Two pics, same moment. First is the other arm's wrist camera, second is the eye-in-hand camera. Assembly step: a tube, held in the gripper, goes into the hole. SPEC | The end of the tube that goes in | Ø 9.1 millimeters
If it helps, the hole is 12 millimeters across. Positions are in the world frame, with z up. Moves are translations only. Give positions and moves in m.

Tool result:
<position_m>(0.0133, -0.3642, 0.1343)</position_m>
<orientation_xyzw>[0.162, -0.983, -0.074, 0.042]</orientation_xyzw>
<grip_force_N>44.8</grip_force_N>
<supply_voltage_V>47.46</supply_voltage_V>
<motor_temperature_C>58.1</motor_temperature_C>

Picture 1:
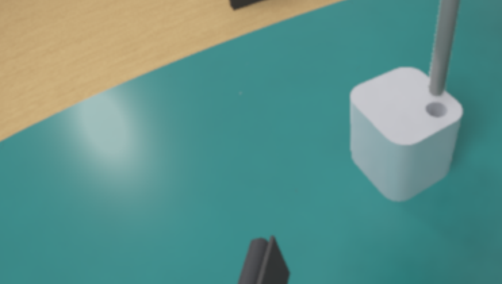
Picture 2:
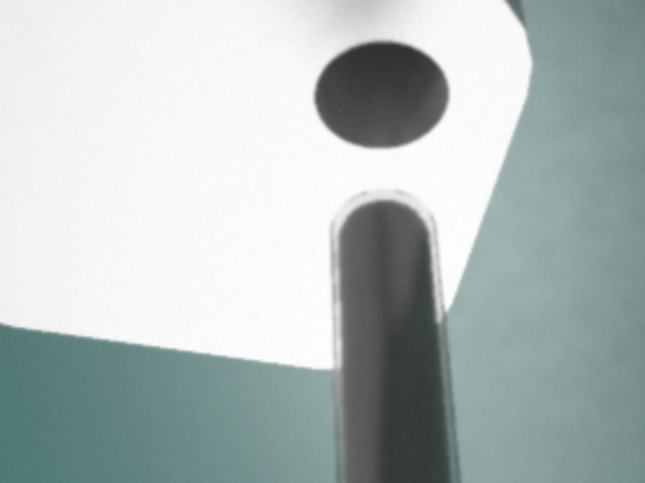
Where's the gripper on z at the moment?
0.1343 m
